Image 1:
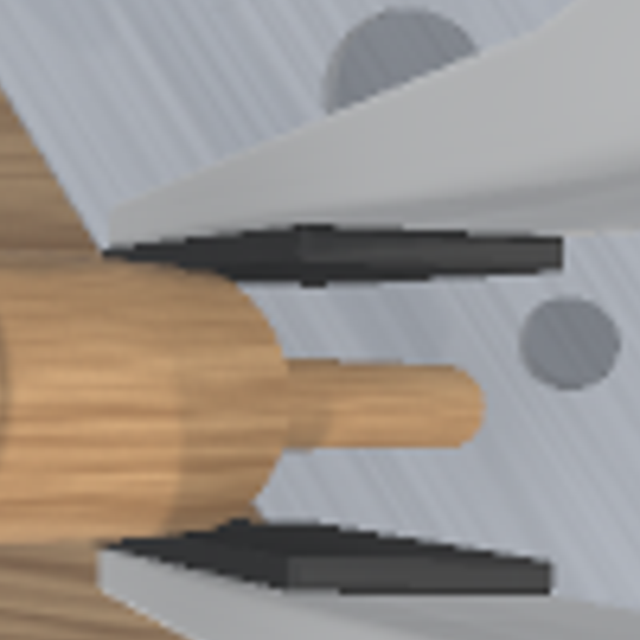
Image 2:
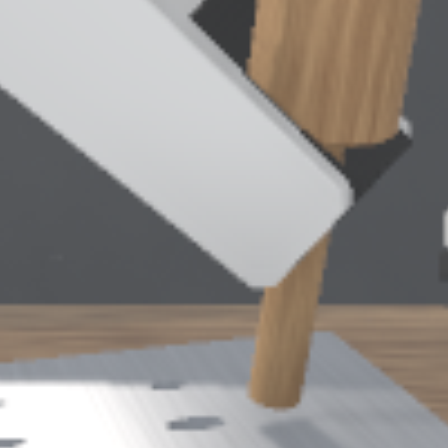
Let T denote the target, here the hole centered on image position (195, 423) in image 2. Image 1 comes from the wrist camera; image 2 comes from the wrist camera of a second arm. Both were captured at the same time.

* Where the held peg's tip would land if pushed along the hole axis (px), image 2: [275, 415]
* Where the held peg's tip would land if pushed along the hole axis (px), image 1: [451, 402]
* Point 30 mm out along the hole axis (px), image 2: [177, 187]
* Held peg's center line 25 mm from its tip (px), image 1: [273, 403]
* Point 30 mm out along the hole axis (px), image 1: [496, 405]
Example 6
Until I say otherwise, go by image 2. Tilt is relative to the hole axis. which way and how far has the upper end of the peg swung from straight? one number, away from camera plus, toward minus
-15.1°
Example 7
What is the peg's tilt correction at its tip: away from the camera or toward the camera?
The tip needs 15.1° toward the camera.
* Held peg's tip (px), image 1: [444, 407]
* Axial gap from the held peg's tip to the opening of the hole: 2.5 mm
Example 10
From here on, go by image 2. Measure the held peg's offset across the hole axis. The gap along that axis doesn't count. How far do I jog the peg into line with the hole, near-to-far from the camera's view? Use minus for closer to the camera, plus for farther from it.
-1.3 mm
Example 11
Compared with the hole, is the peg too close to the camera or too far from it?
Too far
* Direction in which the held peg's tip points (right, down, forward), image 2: [-0.09, 0.88, 0.47]
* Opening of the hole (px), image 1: [568, 343]
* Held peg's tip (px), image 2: [274, 396]
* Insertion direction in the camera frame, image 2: [0.09, 0.97, 0.21]
